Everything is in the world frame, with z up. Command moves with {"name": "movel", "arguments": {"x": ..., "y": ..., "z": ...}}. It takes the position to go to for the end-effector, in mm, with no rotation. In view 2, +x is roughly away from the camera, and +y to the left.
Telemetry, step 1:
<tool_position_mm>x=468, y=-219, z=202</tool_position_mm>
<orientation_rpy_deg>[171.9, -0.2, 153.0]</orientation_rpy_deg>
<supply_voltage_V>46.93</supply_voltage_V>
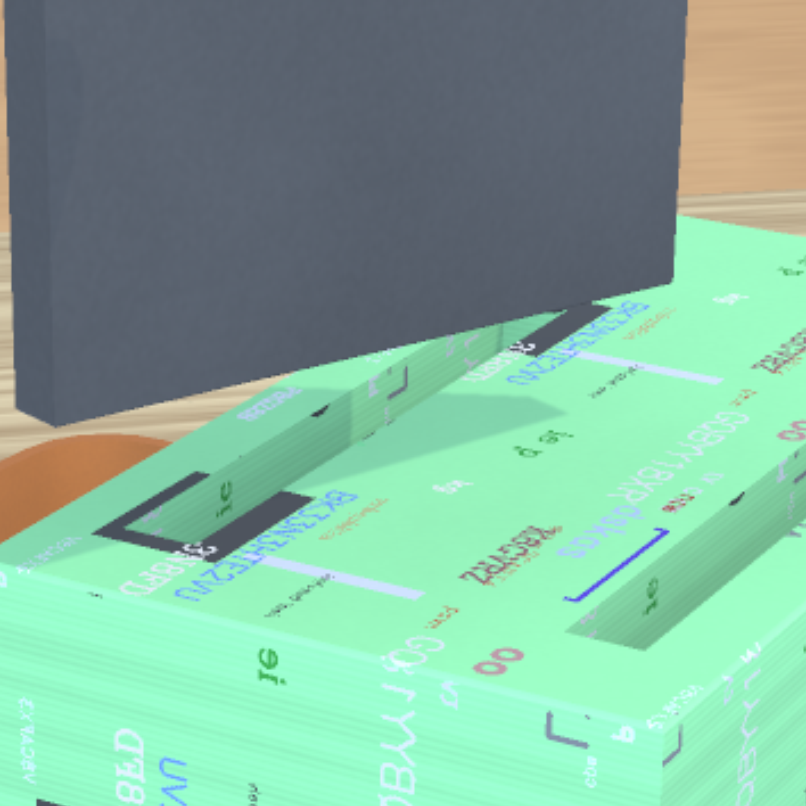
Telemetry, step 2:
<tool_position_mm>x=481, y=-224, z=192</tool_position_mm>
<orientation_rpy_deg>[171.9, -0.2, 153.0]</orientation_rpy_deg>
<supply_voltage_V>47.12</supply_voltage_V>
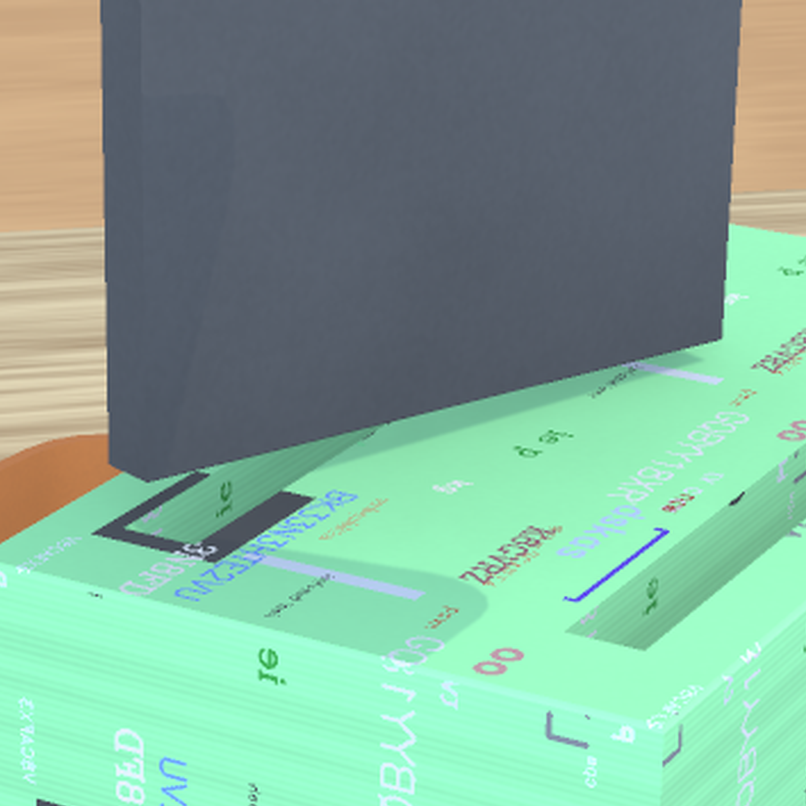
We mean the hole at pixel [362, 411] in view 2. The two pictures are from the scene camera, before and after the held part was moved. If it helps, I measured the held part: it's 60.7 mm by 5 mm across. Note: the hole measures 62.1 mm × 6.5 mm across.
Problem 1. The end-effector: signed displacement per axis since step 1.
x=13, y=-5, z=-10
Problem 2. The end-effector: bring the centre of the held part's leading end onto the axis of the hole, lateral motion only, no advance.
{"name": "movel", "arguments": {"x": 485, "y": -218, "z": 192}}
